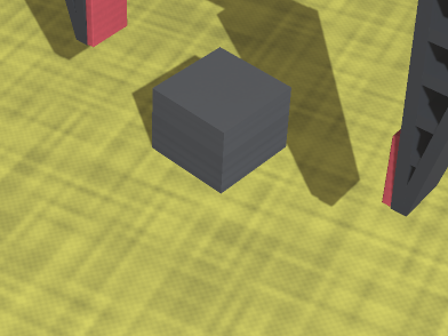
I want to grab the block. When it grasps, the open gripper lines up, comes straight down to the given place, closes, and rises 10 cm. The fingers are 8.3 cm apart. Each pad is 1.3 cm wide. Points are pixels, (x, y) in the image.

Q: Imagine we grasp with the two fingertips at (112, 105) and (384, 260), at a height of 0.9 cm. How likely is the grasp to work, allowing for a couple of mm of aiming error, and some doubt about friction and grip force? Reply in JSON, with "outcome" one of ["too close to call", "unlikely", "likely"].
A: {"outcome": "too close to call"}
